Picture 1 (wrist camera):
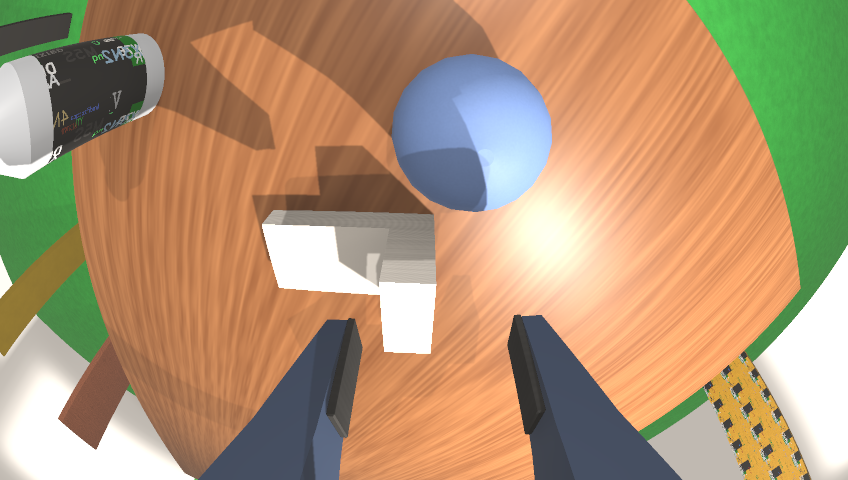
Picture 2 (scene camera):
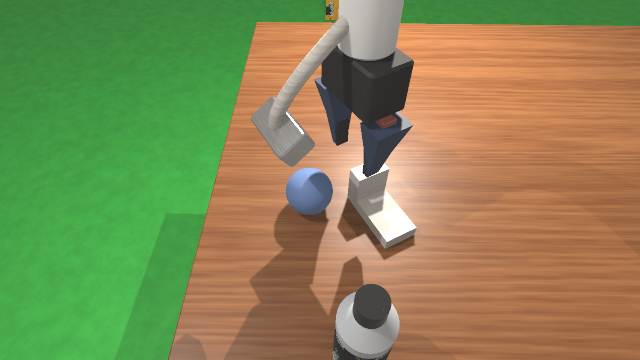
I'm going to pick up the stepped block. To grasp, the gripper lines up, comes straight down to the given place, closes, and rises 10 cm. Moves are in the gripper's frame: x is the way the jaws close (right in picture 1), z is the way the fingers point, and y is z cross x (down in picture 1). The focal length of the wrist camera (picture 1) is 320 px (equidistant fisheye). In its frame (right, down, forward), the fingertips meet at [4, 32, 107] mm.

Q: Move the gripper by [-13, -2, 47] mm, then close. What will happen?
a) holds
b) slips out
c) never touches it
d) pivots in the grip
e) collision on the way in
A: a

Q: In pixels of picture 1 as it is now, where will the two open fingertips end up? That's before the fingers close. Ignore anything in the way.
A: [347, 251] and [461, 249]
